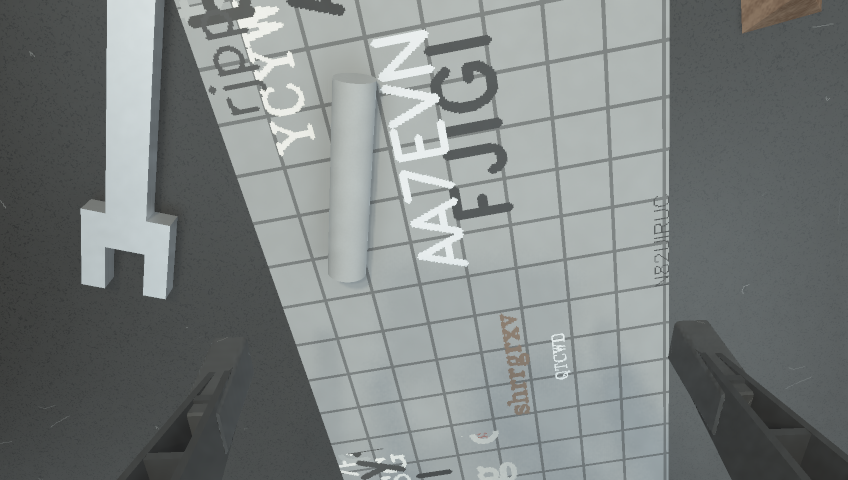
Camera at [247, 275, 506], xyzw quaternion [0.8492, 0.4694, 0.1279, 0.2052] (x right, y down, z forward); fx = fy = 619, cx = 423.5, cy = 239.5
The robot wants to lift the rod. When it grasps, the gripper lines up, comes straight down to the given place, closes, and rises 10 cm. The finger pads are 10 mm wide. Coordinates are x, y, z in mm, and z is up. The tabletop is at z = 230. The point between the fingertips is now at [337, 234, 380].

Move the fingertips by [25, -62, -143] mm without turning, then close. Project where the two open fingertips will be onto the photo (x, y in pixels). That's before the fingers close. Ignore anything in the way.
[247, 261] and [462, 253]

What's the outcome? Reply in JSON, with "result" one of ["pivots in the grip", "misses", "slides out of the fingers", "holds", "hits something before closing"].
{"result": "holds"}
